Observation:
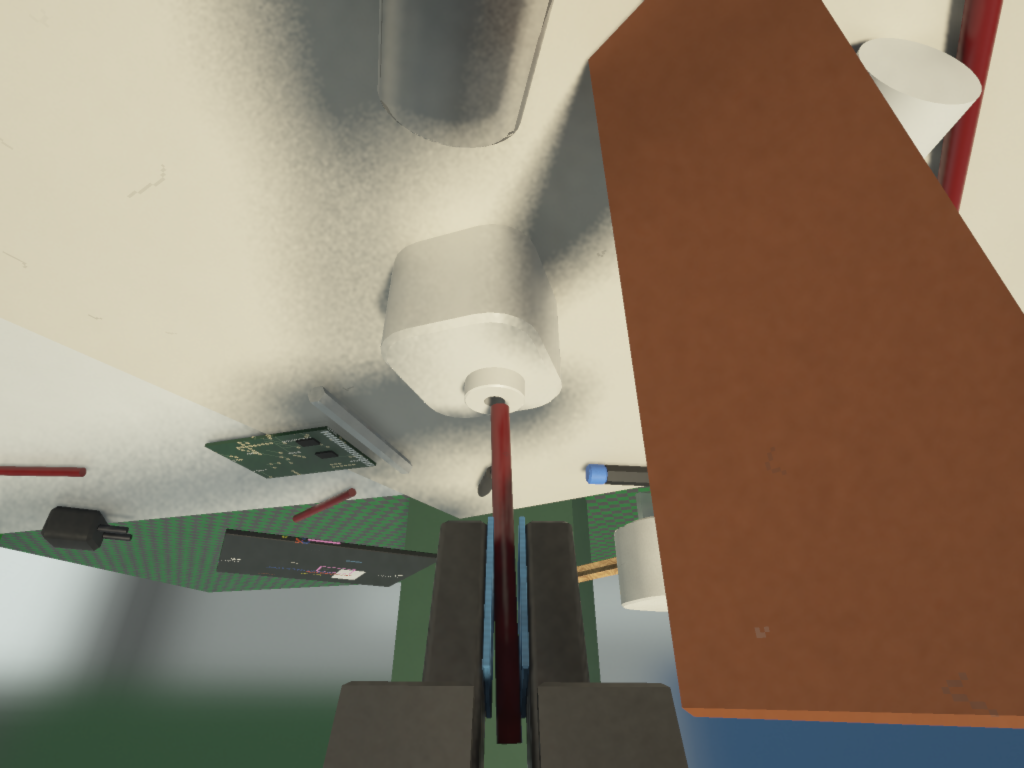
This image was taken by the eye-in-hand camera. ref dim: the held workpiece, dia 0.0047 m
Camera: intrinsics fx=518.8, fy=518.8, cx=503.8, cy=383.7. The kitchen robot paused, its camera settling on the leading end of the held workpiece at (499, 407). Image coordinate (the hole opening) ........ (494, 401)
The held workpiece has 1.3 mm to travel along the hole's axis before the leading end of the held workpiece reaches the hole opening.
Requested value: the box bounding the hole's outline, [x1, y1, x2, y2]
[483, 396, 505, 406]
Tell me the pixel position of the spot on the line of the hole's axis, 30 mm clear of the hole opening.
(492, 521)
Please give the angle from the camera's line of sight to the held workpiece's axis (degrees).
62
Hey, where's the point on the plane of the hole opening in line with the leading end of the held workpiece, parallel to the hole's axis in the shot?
(500, 403)
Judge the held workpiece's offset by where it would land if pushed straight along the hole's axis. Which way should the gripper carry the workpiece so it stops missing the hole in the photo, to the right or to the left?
It should carry it to the left.
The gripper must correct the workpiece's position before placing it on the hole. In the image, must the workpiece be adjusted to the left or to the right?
To the left
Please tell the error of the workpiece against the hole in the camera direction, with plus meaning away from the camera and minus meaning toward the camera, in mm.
+0.9 mm
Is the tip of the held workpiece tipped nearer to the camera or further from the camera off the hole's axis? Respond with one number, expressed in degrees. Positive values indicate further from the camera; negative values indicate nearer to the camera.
0
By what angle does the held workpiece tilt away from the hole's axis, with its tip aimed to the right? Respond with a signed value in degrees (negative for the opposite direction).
-2
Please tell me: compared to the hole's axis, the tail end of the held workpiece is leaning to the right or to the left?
right
